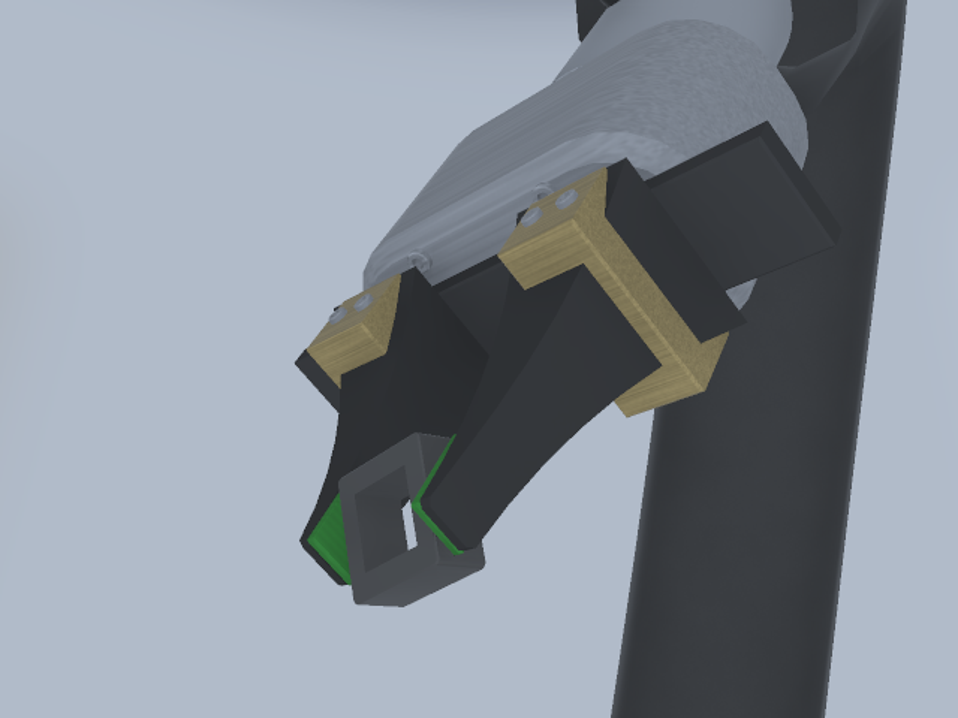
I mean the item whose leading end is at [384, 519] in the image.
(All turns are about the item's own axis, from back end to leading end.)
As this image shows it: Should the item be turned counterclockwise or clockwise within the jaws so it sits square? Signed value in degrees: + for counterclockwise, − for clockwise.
-7
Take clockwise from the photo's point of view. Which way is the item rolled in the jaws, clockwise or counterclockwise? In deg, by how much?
counterclockwise, 7°
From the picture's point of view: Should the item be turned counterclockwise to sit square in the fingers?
no
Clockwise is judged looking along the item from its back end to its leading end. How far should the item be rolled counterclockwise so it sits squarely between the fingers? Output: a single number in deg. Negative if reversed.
7
